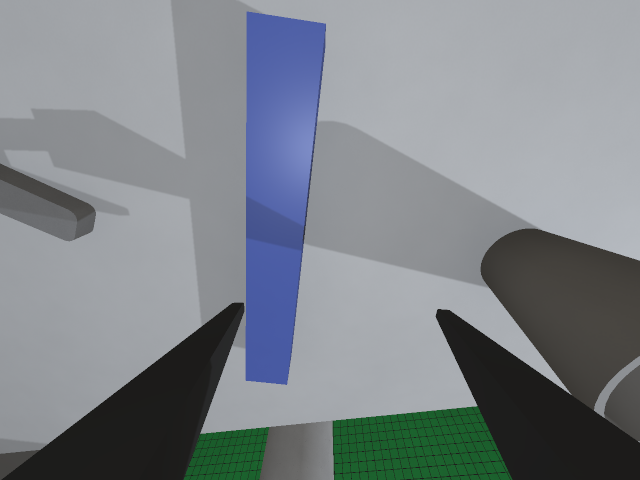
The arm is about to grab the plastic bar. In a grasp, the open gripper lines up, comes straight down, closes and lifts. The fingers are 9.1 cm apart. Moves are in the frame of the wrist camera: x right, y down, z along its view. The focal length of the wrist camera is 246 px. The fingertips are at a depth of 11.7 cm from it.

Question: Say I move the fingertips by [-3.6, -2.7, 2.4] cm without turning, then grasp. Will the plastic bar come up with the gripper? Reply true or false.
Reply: true

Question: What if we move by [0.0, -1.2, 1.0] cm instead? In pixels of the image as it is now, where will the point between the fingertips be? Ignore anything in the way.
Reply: [338, 281]

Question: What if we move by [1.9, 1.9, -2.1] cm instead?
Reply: [393, 374]

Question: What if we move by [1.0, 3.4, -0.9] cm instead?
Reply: [365, 393]

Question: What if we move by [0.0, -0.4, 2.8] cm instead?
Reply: [336, 288]
